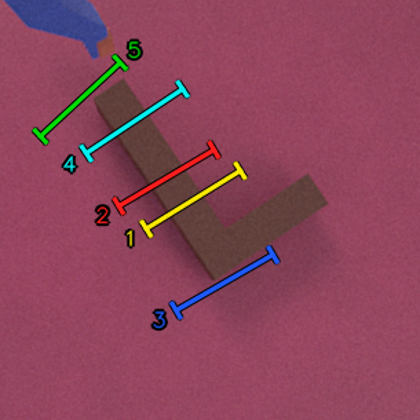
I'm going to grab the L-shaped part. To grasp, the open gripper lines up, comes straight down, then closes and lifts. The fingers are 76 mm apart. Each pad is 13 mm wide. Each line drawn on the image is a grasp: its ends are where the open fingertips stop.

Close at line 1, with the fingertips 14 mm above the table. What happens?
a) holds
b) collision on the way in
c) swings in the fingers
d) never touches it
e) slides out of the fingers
a
